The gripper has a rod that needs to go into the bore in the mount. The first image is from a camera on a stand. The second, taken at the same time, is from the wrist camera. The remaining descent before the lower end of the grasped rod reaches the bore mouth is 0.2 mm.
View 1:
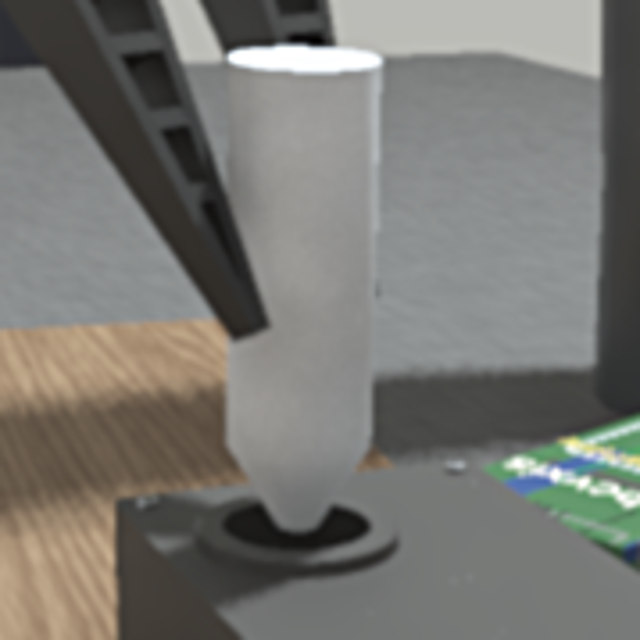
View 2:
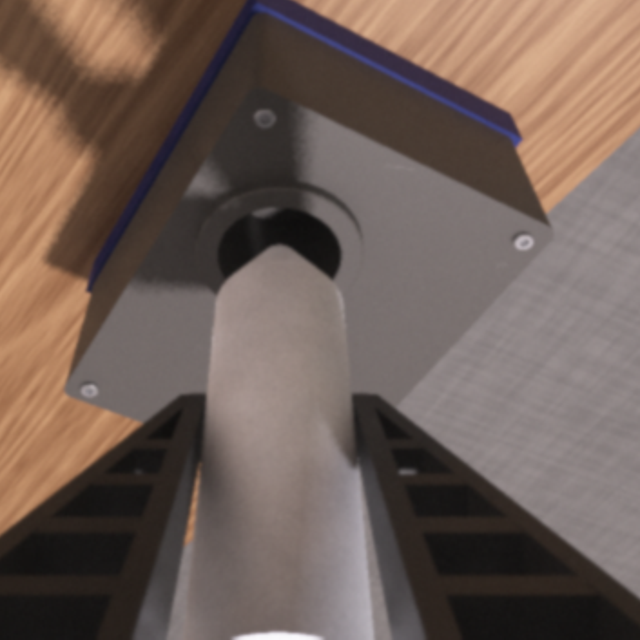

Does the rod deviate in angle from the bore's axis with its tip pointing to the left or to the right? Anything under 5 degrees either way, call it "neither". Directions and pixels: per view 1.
neither
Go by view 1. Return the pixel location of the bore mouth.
[296, 524]
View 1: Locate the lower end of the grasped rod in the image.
[297, 523]
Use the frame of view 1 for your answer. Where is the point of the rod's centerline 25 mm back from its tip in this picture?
[299, 386]
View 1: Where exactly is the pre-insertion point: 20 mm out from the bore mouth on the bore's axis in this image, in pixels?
[298, 415]
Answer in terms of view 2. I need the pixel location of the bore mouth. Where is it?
[279, 257]
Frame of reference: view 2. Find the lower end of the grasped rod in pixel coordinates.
[279, 258]
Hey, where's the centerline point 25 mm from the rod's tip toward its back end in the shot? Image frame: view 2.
[279, 348]
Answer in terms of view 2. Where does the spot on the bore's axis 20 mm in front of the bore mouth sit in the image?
[279, 327]
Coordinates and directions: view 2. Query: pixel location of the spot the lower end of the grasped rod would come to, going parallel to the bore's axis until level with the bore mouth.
[279, 257]
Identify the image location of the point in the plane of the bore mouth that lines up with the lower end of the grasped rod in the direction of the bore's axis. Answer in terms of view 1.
[297, 524]
